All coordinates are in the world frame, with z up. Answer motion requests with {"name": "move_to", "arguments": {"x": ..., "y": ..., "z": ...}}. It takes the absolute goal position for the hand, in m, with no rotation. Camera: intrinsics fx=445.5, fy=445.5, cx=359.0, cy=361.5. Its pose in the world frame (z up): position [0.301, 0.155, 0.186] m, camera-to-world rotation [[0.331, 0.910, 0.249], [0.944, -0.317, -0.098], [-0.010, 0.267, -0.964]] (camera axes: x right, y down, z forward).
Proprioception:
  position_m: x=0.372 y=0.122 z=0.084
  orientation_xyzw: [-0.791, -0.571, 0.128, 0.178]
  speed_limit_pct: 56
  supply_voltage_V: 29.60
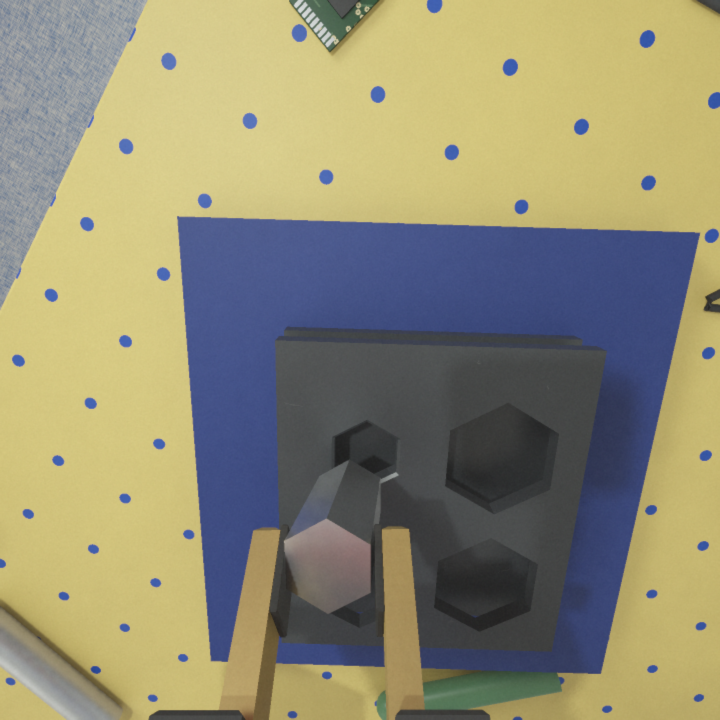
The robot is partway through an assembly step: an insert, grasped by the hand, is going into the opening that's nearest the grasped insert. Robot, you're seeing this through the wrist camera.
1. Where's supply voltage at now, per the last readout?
29.60 V
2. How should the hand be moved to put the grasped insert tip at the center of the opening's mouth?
{"name": "move_to", "arguments": {"x": 0.366, "y": 0.130, "z": 0.072}}
